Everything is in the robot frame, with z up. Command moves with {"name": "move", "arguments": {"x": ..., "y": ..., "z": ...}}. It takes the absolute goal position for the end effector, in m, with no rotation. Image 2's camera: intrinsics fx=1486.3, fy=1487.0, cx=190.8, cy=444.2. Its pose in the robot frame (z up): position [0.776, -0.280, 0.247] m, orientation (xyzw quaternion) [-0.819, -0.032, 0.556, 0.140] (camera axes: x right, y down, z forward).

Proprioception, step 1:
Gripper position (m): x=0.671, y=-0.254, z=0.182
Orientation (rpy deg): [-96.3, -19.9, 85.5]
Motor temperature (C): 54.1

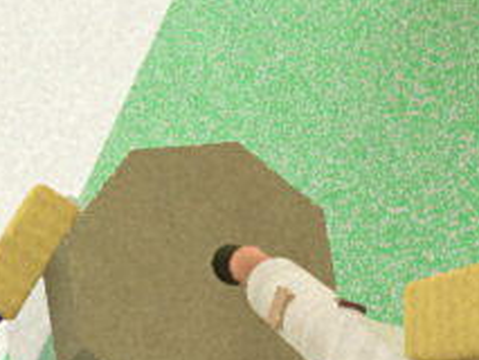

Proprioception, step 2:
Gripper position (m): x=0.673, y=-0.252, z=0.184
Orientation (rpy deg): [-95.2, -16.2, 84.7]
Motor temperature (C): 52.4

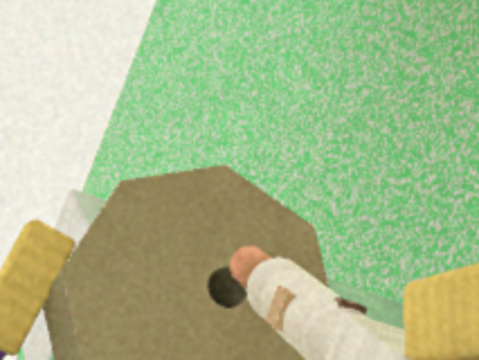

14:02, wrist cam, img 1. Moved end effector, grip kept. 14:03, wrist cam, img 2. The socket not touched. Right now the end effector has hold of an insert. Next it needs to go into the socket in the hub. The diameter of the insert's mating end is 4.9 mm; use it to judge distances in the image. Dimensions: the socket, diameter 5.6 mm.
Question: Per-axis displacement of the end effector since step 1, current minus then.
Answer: x=0.002, y=0.002, z=0.002
